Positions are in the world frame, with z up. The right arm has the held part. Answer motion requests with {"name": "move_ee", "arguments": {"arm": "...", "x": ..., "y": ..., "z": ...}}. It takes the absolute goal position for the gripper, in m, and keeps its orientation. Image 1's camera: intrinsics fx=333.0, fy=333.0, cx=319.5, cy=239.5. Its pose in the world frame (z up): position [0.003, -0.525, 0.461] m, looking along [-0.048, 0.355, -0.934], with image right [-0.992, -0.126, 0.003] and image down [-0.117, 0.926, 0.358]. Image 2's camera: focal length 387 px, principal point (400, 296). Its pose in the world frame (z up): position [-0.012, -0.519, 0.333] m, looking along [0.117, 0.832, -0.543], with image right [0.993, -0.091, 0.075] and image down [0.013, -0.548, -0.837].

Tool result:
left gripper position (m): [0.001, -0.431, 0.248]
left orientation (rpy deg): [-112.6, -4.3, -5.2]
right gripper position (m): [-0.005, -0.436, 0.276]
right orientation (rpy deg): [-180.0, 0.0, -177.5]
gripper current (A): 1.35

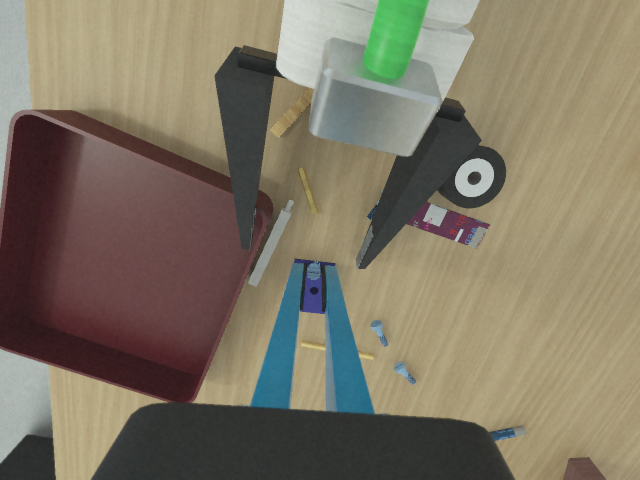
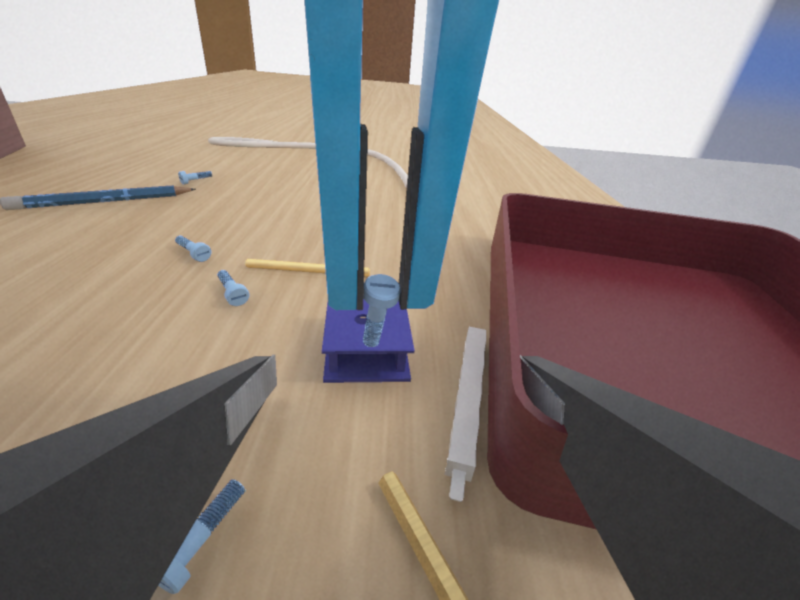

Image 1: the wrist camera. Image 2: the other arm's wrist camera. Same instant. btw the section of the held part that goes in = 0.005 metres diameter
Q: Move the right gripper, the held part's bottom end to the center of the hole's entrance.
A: {"name": "move_ee", "arguments": {"arm": "right", "x": -0.007, "y": -0.409, "z": 0.263}}
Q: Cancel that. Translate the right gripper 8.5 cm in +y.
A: {"name": "move_ee", "arguments": {"arm": "right", "x": -0.005, "y": -0.351, "z": 0.276}}
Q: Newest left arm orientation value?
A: [-112.6, -4.3, -5.2]
